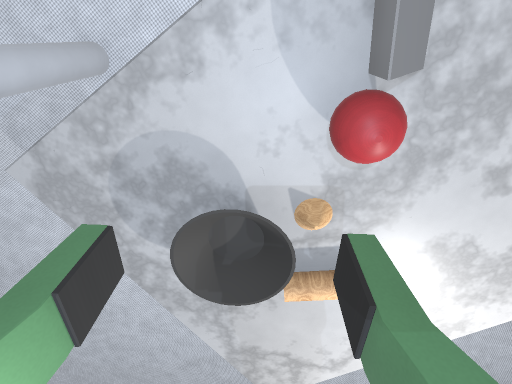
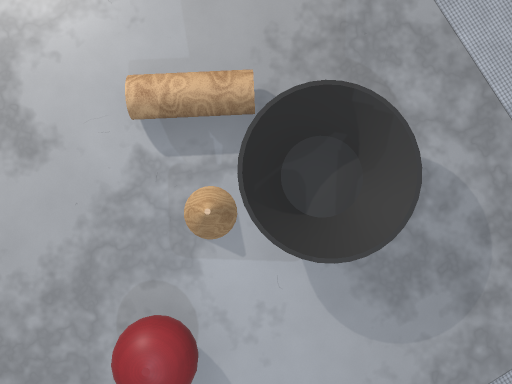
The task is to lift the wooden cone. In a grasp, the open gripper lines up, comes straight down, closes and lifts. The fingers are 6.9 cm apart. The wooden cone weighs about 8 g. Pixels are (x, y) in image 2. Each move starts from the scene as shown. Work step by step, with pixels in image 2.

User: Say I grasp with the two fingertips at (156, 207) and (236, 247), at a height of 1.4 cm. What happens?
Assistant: Way in: clear.
The fingers overlap it by 0.7 cm from their tips.
They meet a corner or a slope.
That's too steep for friction to hold.
Answer: It slips out as the fingers close.

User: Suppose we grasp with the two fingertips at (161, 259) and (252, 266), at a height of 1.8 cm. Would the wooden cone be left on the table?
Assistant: Way in: clear.
Between the pads: nothing. They close 2.1 cm to the side of it.
Answer: Yes
